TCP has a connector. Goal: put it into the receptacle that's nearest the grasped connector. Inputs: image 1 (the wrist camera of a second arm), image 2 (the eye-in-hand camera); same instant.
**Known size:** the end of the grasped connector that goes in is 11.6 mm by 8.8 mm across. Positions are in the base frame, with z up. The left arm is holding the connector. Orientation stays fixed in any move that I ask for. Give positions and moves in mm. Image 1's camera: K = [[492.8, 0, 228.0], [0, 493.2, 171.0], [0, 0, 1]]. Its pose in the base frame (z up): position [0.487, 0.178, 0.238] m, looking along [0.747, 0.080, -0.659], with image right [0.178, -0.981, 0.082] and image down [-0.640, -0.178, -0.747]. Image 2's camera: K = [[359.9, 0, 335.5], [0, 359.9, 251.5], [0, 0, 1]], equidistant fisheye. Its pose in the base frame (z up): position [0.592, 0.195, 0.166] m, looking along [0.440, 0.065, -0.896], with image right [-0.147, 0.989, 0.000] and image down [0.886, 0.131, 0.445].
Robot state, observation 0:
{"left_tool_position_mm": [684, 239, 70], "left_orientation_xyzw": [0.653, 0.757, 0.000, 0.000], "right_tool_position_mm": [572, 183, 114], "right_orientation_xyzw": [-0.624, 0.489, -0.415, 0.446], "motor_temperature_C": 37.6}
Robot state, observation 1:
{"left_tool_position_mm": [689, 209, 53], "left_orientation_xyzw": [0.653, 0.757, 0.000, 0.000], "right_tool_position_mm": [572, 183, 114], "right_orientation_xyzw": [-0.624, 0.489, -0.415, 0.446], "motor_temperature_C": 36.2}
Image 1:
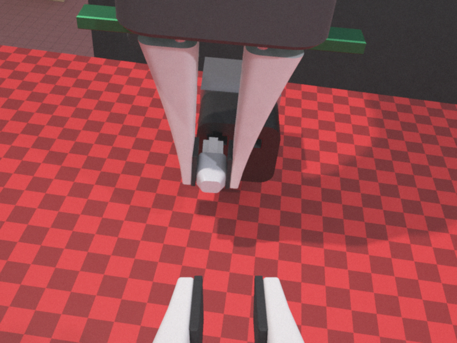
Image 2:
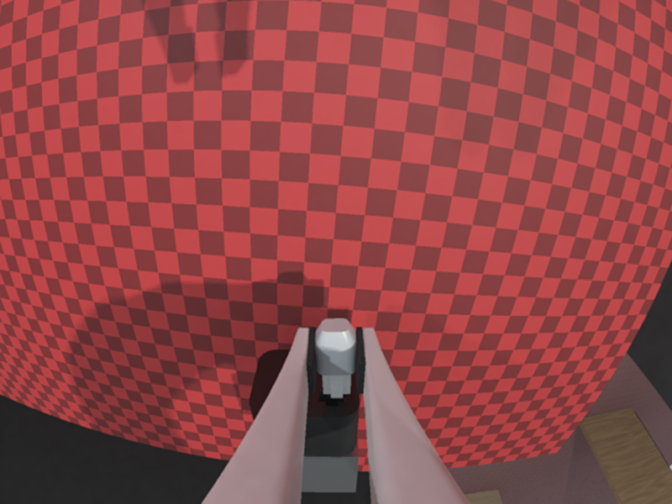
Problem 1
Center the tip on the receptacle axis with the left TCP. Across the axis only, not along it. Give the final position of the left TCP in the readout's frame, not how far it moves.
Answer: [689, 207, 53]
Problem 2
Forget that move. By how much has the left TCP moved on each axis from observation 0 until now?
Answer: [5, -30, -17]
